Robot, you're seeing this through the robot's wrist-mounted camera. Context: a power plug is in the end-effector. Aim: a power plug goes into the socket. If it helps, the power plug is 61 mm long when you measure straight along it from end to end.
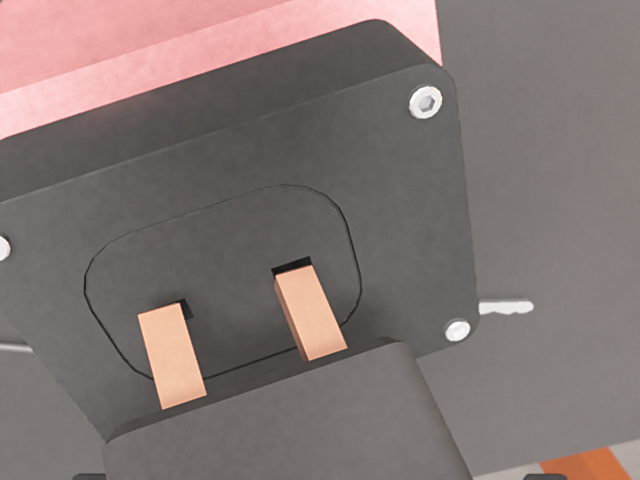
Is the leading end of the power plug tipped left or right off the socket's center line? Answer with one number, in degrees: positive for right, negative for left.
-8.2
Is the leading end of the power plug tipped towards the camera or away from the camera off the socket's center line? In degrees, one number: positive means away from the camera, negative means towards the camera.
-24.4
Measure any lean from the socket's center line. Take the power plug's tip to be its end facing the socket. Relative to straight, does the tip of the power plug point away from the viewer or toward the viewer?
toward
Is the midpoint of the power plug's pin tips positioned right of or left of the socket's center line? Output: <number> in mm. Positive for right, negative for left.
-0.7
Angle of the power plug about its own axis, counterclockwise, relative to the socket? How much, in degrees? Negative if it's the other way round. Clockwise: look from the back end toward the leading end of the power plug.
-13.4
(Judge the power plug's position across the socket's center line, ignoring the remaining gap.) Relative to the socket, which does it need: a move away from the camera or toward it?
away
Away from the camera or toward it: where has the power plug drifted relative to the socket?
Toward it
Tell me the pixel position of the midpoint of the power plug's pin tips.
[227, 292]
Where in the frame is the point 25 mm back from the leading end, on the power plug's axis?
[279, 442]
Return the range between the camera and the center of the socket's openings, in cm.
10.4 cm
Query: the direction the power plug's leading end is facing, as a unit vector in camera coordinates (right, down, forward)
[-0.36, -0.81, 0.46]
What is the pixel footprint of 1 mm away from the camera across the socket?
4.5
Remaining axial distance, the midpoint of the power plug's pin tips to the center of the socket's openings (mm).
3.9 mm
